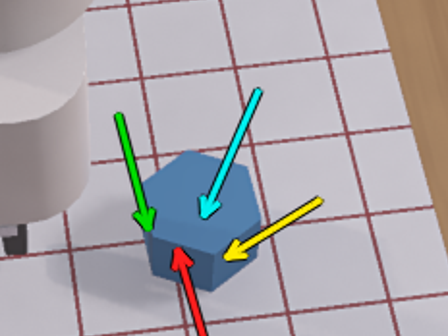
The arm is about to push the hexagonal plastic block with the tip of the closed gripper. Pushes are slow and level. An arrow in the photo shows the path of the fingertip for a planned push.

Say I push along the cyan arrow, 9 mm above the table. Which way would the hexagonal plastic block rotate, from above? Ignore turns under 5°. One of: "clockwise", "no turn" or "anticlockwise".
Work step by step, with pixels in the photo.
The push goes from (258, 91) to (204, 215).
In the photo, it goes mostly down.
The center of mass is at (199, 221). Projected to the push's height, it's at (199, 227).
The push's line passes through the center of mass.
Pushing down, through the center of mass, slides it with almost no turn.
Answer: no turn
